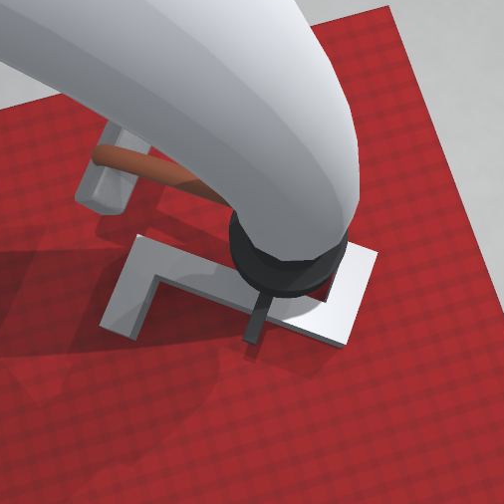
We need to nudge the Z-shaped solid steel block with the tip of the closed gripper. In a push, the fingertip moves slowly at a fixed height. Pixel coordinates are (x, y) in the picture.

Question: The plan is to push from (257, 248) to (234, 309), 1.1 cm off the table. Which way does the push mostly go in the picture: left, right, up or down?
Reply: down

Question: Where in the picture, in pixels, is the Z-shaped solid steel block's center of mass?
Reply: (240, 291)

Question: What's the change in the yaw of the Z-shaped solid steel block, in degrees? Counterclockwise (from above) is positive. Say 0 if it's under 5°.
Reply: 0
